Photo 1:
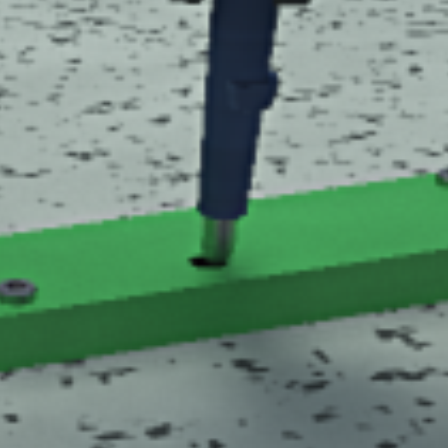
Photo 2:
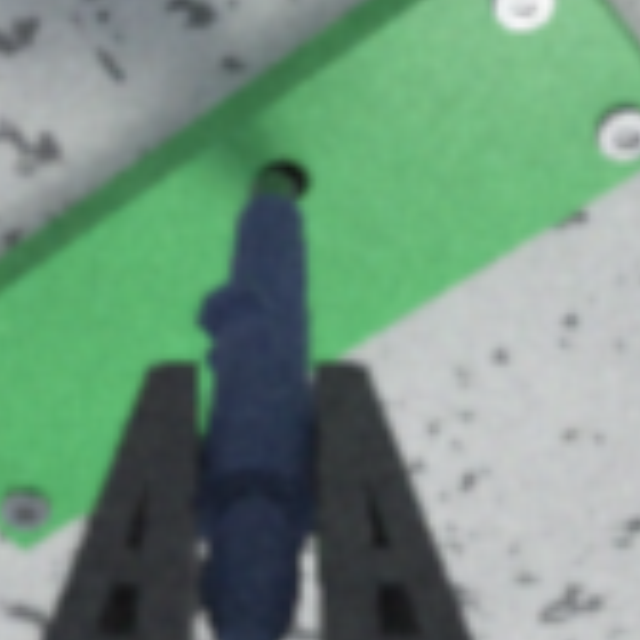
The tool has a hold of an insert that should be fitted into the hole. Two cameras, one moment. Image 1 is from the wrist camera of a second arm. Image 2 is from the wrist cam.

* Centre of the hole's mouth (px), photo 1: (208, 261)
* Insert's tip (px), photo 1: (216, 260)
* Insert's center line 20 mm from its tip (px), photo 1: (231, 130)
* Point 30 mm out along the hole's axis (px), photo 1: (223, 62)
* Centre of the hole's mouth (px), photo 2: (284, 181)
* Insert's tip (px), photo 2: (273, 184)
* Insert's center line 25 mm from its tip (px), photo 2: (265, 328)
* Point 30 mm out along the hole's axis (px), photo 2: (286, 359)
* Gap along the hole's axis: 0.4 mm
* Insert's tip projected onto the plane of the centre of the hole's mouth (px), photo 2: (273, 182)
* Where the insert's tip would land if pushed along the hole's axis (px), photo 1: (216, 262)
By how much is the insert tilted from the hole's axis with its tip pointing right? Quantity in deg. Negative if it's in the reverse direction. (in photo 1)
-1.6
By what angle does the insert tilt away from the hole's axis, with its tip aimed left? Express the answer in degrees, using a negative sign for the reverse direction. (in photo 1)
1.6
